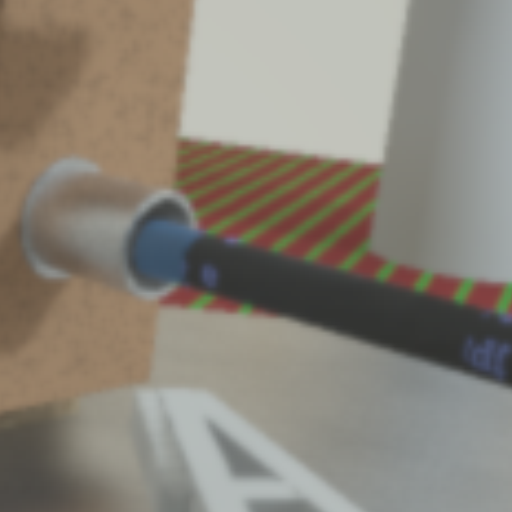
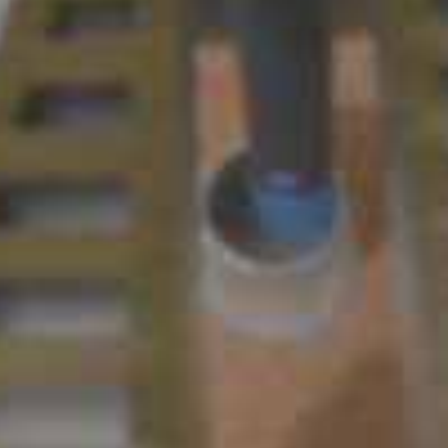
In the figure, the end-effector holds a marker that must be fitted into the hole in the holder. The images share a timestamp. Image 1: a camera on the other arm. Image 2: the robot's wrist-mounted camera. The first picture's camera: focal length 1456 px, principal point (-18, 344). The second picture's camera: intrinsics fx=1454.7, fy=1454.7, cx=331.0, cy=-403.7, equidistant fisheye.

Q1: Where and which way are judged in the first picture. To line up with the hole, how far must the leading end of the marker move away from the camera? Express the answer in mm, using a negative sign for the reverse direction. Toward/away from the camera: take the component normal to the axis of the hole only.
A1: 3.0
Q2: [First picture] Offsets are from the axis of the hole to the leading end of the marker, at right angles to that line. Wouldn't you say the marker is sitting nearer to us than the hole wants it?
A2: Yes
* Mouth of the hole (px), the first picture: (160, 245)
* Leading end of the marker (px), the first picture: (150, 246)
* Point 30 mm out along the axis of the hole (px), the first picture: (282, 281)
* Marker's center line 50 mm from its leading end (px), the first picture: (366, 309)
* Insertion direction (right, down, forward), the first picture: [-0.65, -0.26, 0.71]
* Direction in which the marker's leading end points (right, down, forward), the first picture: [-0.65, -0.26, 0.71]
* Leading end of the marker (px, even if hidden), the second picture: (293, 200)
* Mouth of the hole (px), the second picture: (271, 201)
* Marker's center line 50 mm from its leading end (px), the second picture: (283, 31)
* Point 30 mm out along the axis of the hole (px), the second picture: (262, 110)
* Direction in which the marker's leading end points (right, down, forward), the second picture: [0.00, 0.72, 0.69]
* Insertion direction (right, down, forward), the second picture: [0.00, 0.72, 0.69]
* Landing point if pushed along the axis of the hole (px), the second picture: (293, 200)
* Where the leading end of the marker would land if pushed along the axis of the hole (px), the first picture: (149, 246)
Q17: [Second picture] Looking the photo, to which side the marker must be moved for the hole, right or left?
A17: Left
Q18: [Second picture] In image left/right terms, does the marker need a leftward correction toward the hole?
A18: Yes
